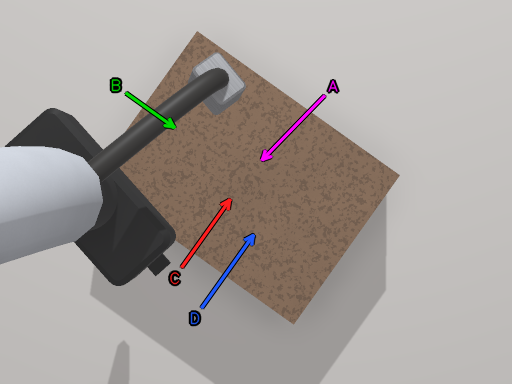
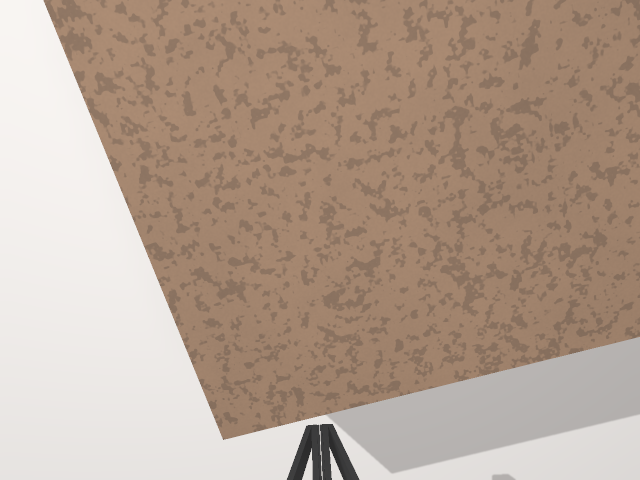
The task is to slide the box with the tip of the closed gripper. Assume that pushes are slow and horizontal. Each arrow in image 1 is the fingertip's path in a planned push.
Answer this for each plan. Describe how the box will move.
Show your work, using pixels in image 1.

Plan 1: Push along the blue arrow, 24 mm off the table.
Center of mass: [245, 178]
Path: [202, 307] to [253, 235]
Looking along the push, its line passes 36 mm right of the center of mass.
Pushing on the right turns it counterclockwise.
Answer: It slides, and turns counterclockwise by about 10° (seen from above).
